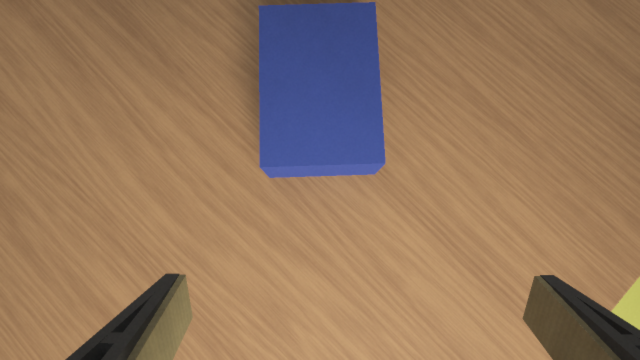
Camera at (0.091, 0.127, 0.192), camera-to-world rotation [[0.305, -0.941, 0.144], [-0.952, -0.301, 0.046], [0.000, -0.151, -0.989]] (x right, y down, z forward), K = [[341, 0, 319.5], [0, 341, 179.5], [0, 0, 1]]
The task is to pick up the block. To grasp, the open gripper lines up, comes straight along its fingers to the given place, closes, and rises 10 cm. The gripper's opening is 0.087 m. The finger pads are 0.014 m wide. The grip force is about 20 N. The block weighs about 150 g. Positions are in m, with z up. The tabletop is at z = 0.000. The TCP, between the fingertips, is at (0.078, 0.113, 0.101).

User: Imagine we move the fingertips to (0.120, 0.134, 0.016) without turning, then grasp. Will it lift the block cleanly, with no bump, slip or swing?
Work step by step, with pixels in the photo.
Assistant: Open fingertips: (241, 173) and (407, 174)
Their height above the table: 0.016 m
Way in: clear.
The fingers overlap it by 0.011 m from their tips.
Width at the pads: 0.059 m
Once gripped, the pads press on it head-on.
Weight: about 150 g
Center of mass: (319, 94)
The pads can hold that.
Answer: Yes
